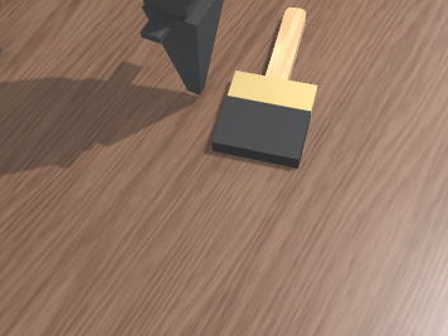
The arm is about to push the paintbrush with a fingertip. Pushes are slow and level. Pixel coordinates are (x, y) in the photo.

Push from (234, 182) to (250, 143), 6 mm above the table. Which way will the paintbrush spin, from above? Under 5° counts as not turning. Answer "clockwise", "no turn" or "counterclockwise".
no turn
